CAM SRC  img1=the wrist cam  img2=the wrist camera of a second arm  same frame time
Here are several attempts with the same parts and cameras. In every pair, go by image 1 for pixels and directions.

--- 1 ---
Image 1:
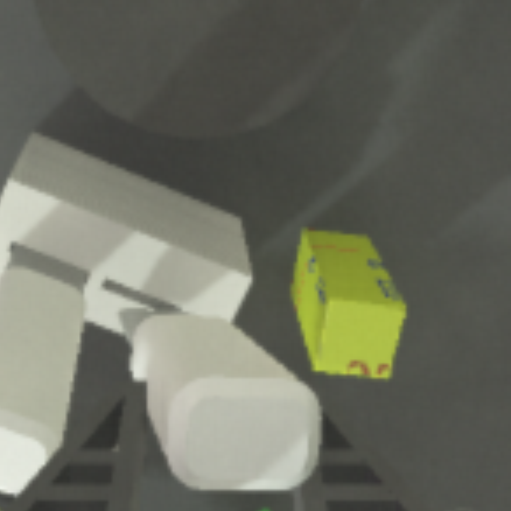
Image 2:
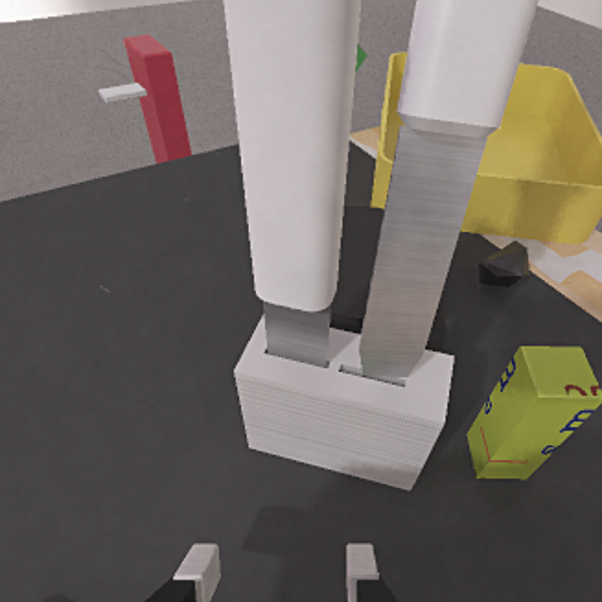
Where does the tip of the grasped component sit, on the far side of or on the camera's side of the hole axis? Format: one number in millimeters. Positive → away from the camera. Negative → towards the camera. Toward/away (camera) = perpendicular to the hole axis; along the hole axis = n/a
2
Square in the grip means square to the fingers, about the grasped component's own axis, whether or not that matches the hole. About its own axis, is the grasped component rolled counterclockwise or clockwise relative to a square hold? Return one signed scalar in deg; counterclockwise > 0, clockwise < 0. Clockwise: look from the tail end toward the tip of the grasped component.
-4
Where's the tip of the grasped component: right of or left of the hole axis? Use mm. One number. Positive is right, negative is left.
3
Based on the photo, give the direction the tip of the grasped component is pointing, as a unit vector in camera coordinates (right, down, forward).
[-0.16, -0.11, 0.98]

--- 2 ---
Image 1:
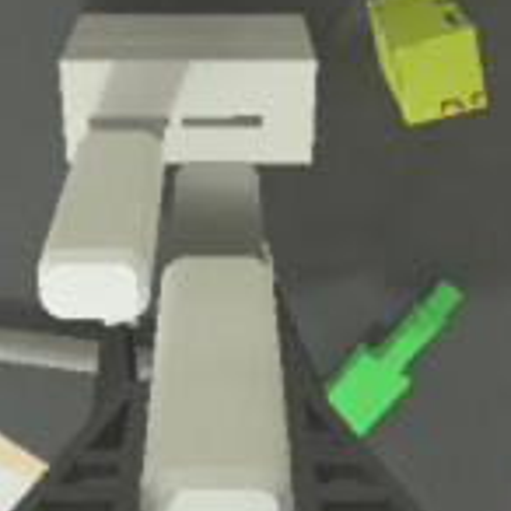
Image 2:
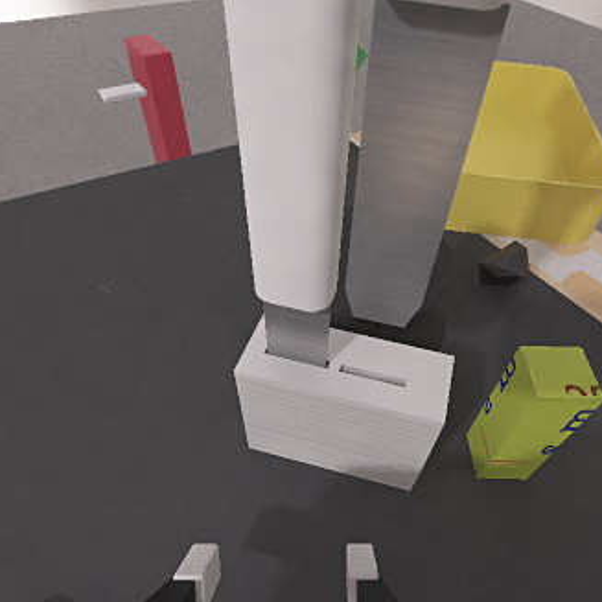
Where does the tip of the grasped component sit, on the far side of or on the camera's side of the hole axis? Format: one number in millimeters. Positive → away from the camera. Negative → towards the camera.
1
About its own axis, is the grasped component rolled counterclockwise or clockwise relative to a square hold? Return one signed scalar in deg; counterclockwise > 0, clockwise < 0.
0
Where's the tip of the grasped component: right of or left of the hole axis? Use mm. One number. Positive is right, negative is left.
-1
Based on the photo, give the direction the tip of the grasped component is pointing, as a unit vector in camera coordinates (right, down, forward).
[0.00, -0.49, 0.87]
